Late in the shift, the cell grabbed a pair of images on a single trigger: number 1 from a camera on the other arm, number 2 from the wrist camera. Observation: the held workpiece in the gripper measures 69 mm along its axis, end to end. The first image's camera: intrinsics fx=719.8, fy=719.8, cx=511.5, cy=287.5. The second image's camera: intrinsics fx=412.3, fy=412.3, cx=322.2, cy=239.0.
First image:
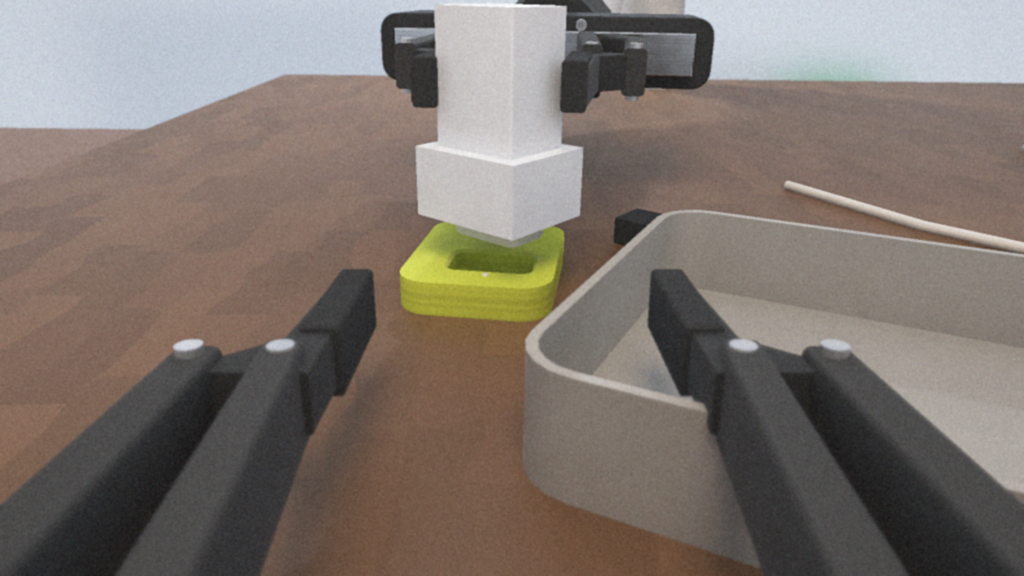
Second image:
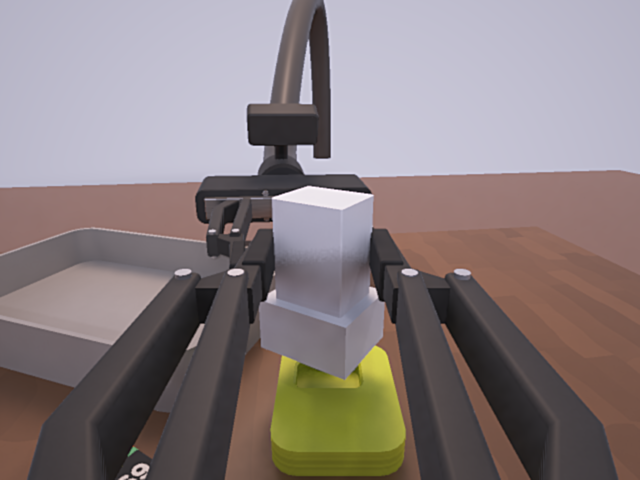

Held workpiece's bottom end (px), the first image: (499, 234)
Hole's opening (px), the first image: (492, 260)
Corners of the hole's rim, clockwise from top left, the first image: (457, 249), (537, 254), (530, 273), (445, 268)
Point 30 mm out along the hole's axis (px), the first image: (492, 170)
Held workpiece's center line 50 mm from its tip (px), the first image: (499, 73)
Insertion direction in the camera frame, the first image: [-0.01, 0.92, 0.38]
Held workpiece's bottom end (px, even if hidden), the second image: (323, 354)
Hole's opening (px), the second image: (328, 372)
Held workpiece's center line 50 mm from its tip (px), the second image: (323, 244)
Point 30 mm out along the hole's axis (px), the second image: (328, 311)
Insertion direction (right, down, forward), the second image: [0.00, 0.94, 0.33]
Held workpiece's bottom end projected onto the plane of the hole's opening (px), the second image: (323, 373)
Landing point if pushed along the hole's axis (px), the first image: (498, 260)
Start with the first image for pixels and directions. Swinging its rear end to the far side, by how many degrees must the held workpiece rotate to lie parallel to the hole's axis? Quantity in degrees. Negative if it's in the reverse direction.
0
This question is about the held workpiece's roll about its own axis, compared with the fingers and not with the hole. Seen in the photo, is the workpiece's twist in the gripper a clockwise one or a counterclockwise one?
It's a clockwise twist.
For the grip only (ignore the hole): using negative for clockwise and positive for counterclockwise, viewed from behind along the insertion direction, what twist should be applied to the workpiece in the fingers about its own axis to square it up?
32°
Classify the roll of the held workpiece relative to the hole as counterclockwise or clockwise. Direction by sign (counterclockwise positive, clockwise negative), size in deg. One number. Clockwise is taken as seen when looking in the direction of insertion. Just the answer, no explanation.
-32
